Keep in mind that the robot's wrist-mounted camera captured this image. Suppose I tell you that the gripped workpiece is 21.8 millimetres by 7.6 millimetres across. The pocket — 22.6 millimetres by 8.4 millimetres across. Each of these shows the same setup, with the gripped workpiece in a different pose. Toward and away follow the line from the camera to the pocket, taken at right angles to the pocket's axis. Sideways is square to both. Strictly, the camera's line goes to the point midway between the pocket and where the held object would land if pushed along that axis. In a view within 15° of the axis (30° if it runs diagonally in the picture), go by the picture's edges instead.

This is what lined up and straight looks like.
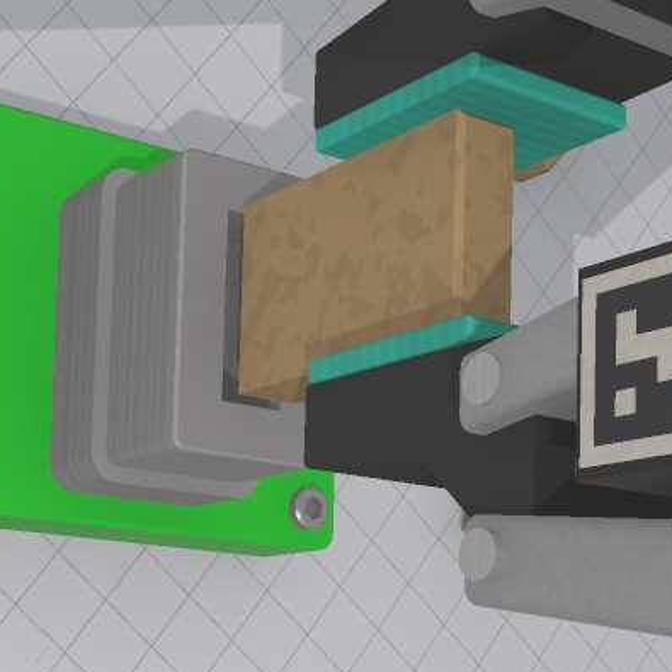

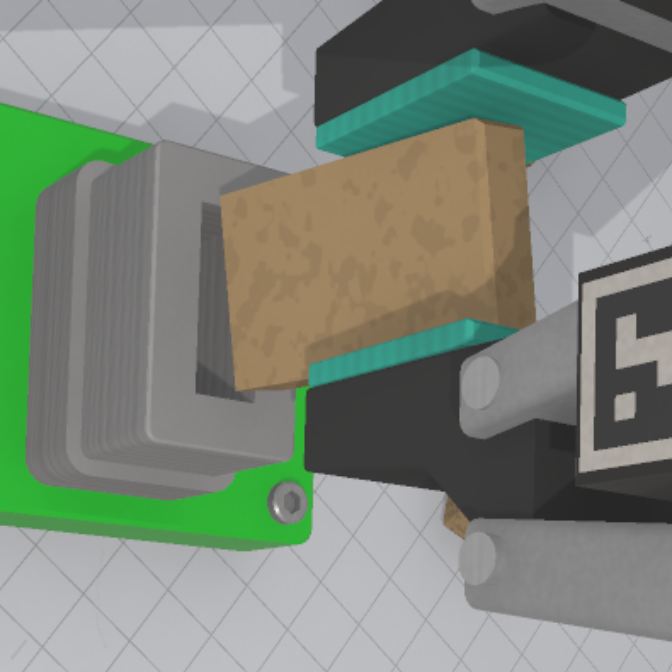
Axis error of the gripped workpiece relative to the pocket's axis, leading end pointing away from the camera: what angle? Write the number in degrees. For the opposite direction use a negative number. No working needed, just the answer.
-8
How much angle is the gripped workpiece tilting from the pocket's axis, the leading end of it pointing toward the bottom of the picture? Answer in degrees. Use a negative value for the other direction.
-5
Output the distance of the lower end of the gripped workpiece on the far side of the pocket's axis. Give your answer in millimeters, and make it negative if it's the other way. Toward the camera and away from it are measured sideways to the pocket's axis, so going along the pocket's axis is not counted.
0.0
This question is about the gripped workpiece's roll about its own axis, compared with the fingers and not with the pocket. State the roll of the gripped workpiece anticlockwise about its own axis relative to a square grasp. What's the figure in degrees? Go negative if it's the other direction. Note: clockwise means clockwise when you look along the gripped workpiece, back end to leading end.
10
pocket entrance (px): (228, 303)
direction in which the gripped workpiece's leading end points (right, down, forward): [-0.66, 0.01, 0.75]

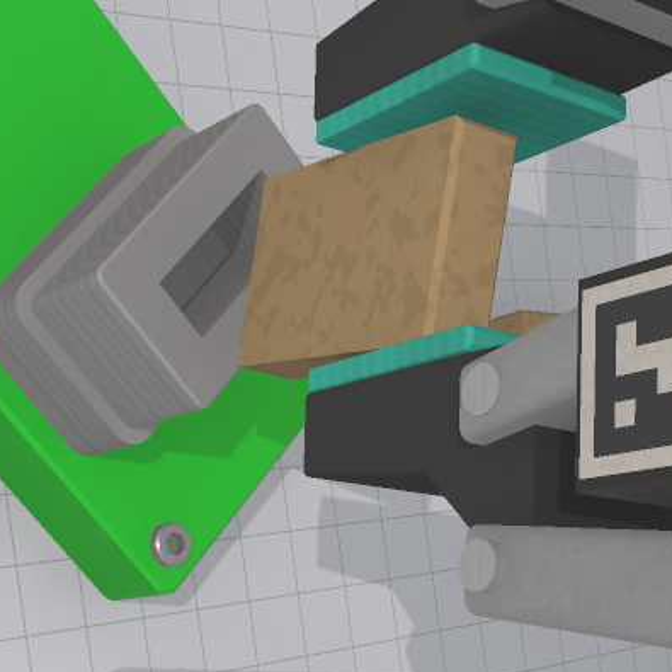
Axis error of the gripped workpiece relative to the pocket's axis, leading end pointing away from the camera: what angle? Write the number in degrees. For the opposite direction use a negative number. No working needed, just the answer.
10
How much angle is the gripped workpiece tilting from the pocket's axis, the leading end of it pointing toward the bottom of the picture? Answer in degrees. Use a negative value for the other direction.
-4
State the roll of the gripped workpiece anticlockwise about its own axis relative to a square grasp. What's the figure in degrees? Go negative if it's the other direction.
-4
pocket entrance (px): (232, 252)
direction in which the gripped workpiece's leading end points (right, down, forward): [-0.46, -0.08, 0.88]

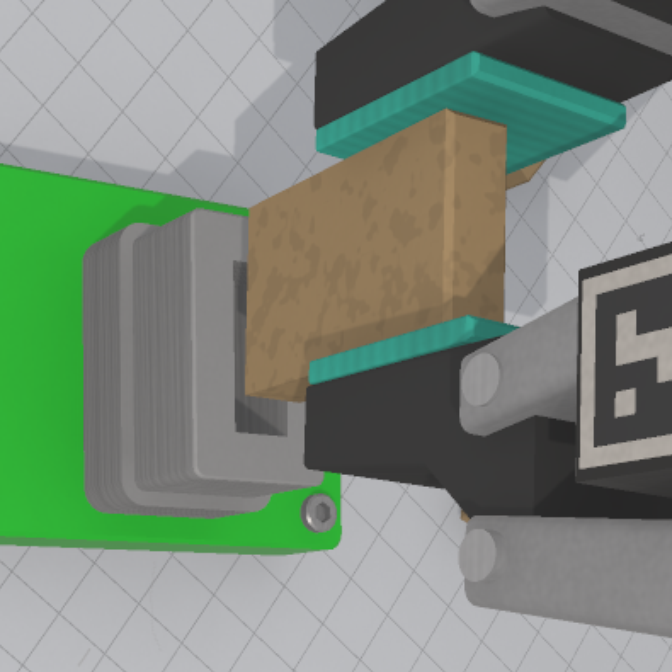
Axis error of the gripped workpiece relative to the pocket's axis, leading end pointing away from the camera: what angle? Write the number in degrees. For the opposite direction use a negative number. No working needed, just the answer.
2
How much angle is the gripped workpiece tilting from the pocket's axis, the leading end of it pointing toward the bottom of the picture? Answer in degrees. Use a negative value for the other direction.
1
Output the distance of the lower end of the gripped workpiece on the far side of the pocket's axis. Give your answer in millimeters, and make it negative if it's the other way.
-11.2
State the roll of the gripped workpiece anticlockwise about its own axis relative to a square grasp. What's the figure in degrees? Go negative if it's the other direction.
1
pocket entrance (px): (260, 349)
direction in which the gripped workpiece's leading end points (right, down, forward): [-0.49, 0.04, 0.87]

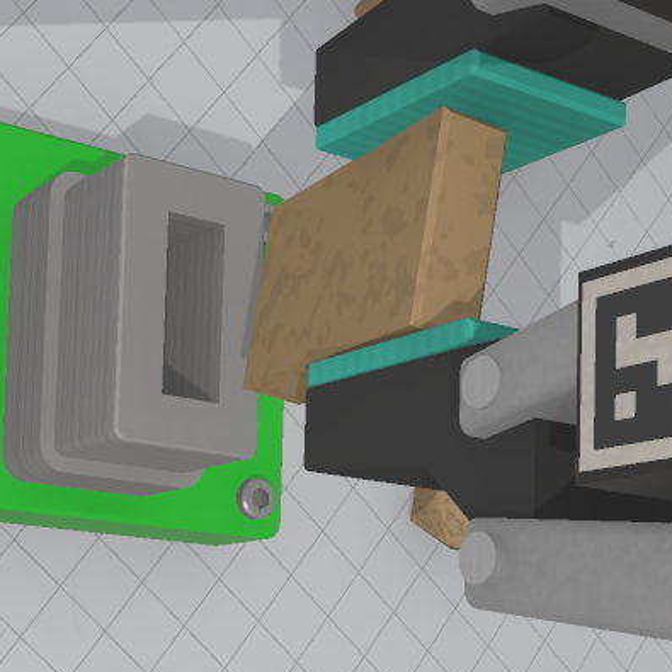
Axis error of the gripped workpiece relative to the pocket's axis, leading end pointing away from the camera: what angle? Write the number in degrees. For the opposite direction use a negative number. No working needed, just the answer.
8
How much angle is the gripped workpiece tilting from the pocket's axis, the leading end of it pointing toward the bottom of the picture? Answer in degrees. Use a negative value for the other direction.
3
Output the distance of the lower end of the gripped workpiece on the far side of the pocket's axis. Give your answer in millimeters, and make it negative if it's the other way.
3.0
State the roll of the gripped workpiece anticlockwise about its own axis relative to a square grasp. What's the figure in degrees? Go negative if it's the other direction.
-8
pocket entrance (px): (194, 308)
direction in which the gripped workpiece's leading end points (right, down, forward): [-0.41, 0.03, 0.91]

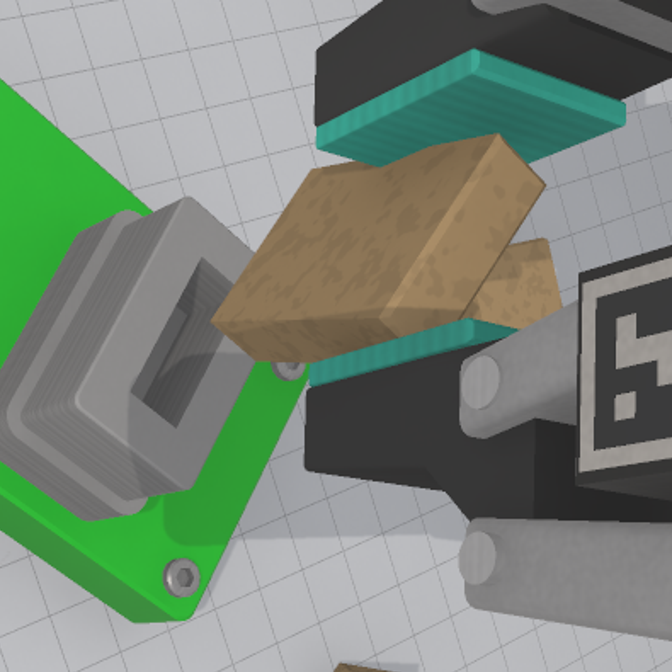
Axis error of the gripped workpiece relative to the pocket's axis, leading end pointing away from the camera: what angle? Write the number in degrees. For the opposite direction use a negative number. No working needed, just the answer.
11
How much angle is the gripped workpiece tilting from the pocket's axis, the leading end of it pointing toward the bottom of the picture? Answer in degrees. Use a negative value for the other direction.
-8
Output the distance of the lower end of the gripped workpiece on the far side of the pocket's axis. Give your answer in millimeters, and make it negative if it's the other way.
-3.6
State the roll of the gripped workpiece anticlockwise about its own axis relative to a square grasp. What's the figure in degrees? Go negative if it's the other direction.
-29
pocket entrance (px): (189, 341)
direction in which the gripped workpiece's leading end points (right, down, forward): [-0.43, -0.16, 0.89]

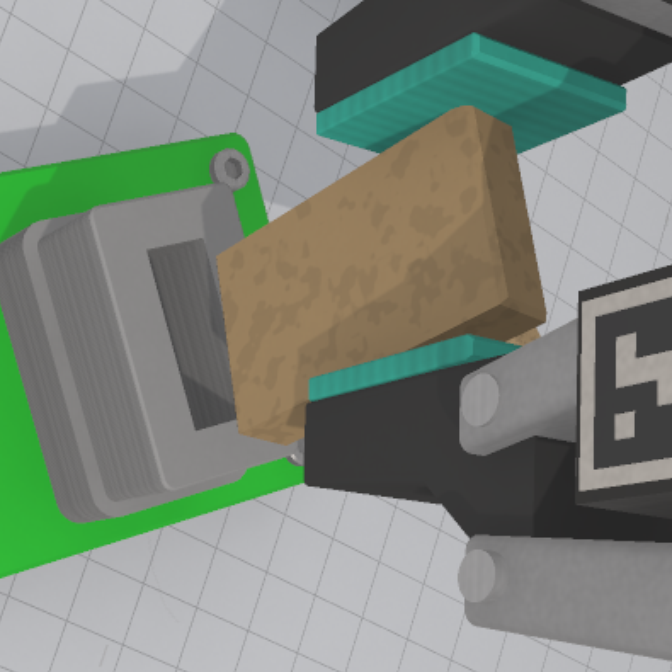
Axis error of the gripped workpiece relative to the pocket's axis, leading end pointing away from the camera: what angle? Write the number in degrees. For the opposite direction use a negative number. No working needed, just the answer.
-18
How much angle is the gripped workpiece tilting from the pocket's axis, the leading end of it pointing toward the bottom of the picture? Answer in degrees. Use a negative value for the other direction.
8
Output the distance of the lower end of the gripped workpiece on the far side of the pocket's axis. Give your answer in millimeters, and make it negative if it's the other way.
-3.9
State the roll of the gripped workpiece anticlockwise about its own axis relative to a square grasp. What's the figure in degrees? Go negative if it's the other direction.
-2
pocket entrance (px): (199, 334)
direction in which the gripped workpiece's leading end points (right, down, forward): [-0.67, 0.26, 0.70]

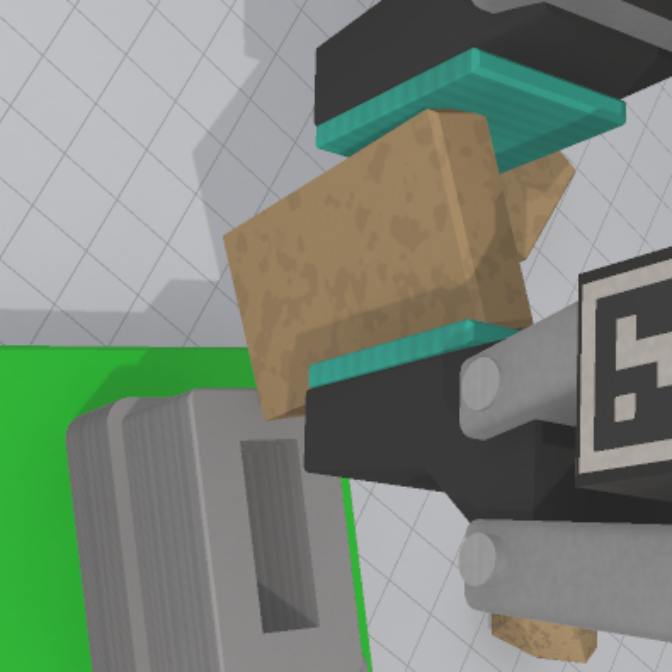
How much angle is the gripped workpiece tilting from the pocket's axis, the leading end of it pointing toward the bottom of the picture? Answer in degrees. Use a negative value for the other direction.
3
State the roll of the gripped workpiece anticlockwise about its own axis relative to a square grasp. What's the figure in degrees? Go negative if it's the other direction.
14
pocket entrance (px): (280, 534)
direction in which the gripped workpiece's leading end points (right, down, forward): [-0.53, 0.13, 0.84]
